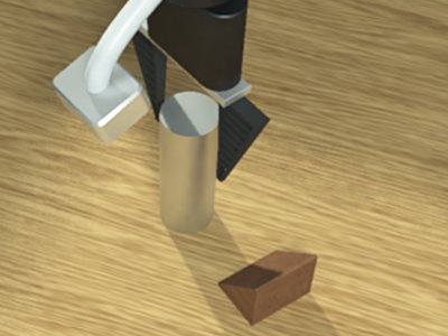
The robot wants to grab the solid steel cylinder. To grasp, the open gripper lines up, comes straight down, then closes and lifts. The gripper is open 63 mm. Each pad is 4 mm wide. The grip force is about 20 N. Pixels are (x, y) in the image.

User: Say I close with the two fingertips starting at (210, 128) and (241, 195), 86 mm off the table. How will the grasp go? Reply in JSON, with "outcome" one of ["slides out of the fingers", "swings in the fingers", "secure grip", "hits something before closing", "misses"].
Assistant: {"outcome": "hits something before closing"}
